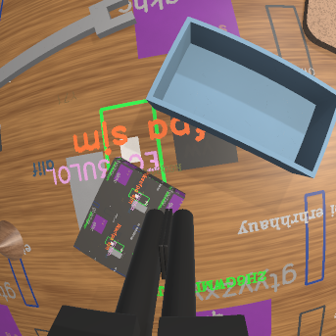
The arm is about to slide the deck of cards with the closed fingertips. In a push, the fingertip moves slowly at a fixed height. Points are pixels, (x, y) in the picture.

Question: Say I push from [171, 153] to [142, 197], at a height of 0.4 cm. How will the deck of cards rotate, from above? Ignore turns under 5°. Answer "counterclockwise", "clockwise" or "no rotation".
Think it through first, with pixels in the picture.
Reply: In the picture, it goes mostly down.
The center of mass is at [126, 221].
The push's line passes through the center of mass.
Pushing down, through the center of mass, slides it with almost no turn.
Answer: no rotation
